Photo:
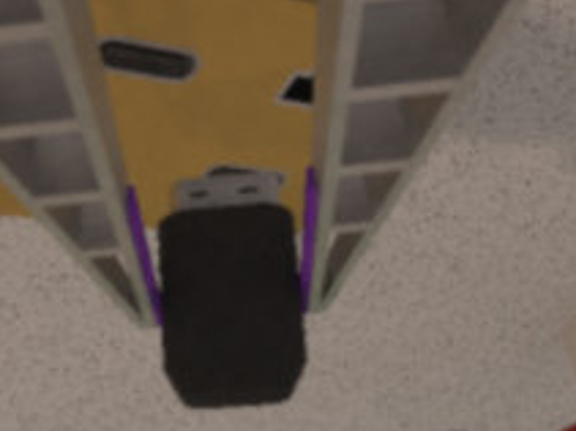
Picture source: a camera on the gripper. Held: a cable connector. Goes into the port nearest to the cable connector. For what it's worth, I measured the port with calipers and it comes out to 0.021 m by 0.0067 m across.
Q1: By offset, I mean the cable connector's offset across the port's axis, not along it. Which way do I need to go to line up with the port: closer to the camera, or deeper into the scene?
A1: Closer to the camera.
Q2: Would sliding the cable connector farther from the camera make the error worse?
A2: Yes
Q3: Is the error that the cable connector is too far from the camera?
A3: Yes
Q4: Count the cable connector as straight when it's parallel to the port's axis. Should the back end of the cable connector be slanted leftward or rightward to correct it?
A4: It should be slanted rightward.
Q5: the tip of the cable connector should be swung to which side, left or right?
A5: left
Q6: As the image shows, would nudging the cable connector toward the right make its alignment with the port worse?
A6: Yes
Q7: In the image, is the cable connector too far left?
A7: No
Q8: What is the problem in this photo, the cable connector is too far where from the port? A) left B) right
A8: B
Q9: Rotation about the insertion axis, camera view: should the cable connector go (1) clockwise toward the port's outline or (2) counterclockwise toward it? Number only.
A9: 1
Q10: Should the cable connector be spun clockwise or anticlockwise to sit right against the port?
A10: clockwise
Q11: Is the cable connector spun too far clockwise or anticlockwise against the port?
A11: anticlockwise
